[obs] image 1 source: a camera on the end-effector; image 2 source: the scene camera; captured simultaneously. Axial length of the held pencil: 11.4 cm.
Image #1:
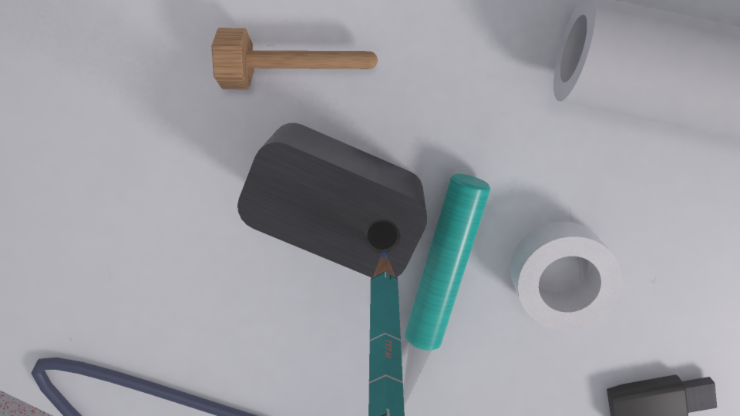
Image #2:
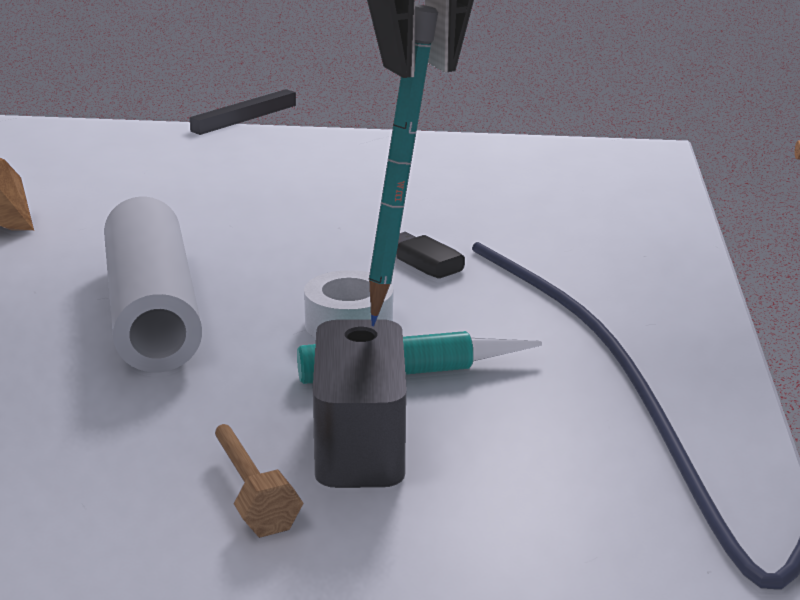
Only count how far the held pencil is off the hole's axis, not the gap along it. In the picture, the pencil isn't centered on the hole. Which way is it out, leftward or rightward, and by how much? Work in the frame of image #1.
Rightward, 0.8 mm
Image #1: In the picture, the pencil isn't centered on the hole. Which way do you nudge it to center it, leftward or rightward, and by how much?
Leftward, 0.8 mm
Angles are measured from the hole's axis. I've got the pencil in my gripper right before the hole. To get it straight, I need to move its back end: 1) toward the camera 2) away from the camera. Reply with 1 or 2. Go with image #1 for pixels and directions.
1
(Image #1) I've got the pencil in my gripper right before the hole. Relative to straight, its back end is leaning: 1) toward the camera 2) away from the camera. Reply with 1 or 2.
2
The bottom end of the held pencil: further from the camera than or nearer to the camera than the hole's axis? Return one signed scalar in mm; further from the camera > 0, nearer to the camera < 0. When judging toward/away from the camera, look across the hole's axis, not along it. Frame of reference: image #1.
+4.9
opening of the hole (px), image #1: (382, 236)
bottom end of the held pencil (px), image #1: (383, 252)
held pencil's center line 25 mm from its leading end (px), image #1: (384, 298)
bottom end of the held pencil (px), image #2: (372, 325)
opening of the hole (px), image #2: (360, 334)
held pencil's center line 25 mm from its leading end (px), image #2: (383, 260)
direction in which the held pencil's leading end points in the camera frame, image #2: [-0.16, 0.92, 0.35]
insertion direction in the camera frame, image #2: [-0.01, 0.90, 0.44]
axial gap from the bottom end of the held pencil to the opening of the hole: 2.1 mm
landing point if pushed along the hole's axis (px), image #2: (372, 330)
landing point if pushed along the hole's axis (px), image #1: (383, 250)
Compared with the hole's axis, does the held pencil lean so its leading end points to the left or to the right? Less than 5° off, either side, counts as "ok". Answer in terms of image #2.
left
